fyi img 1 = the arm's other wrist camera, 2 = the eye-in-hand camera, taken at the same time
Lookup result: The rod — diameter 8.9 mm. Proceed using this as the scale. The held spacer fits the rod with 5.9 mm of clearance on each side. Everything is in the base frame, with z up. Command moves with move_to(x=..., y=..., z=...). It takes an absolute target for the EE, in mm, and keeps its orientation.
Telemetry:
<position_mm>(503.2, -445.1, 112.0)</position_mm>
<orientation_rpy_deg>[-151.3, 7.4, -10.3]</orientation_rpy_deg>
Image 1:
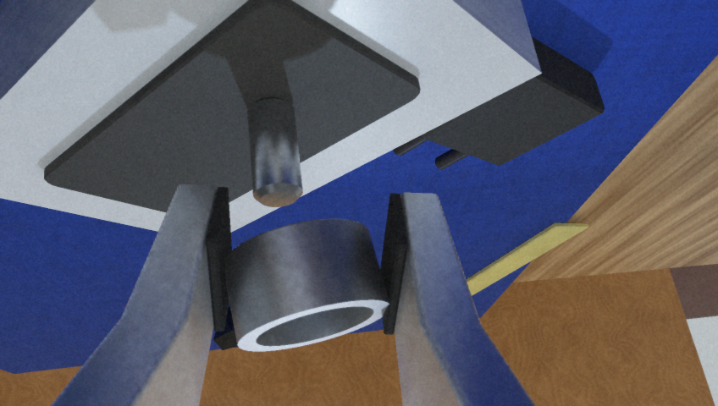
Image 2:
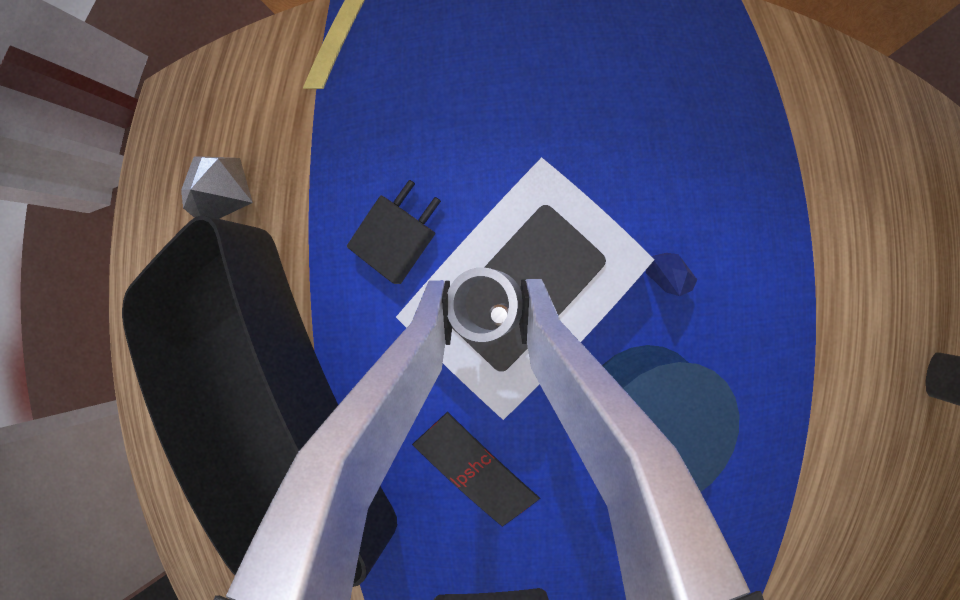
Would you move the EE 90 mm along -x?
move_to(x=413.2, y=-445.1, z=112.0)
